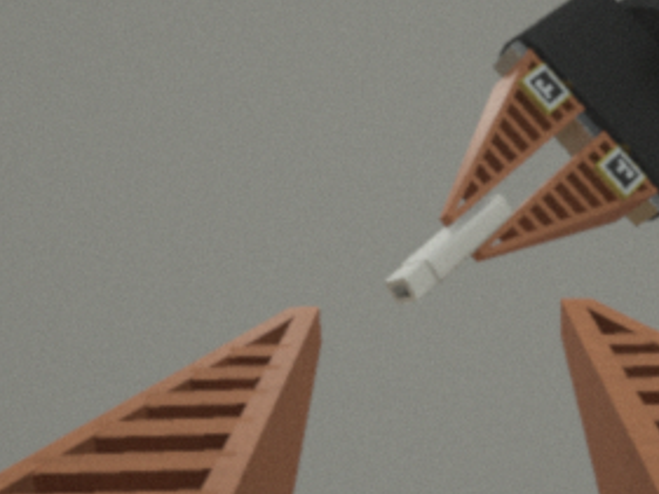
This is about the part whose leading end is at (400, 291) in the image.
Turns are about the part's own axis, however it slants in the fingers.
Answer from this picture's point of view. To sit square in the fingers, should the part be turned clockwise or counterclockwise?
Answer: counterclockwise
